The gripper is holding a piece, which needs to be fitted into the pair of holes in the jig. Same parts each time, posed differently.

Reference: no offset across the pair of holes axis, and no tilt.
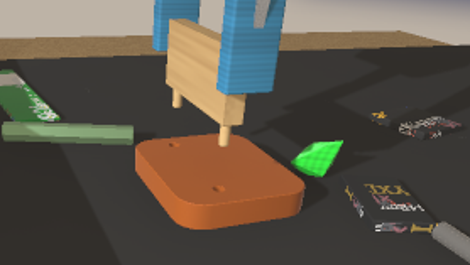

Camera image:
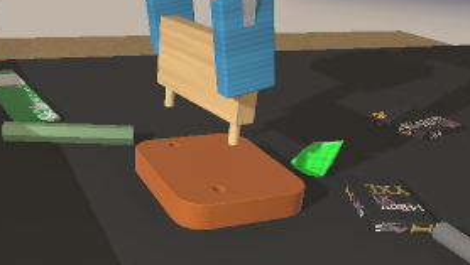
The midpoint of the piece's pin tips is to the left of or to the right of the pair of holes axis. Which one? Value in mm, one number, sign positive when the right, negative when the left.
0
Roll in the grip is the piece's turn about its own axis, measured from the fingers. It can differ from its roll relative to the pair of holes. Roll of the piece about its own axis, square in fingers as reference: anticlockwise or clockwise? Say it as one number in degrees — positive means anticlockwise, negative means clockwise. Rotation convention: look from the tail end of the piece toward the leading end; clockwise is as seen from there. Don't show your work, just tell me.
9
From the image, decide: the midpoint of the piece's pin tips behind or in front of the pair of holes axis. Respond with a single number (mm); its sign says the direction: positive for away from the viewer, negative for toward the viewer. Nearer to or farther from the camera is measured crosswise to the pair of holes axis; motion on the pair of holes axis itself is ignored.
-3
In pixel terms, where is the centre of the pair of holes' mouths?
(194, 165)
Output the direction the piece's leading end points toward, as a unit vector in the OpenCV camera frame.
[-0.06, 0.88, 0.47]

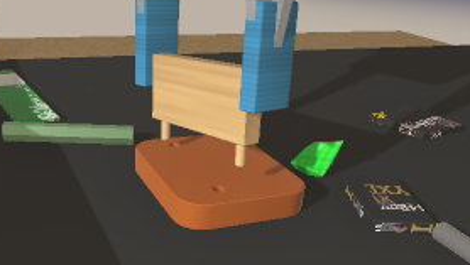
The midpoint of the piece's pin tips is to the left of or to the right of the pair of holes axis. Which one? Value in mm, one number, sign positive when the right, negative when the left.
2
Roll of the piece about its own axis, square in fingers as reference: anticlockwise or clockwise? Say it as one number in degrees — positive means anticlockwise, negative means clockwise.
0
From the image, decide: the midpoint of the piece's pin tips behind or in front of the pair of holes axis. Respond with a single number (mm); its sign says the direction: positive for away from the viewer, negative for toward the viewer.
-2
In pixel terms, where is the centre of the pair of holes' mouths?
(194, 165)
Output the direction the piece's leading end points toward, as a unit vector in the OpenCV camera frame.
[-0.02, 0.93, 0.36]
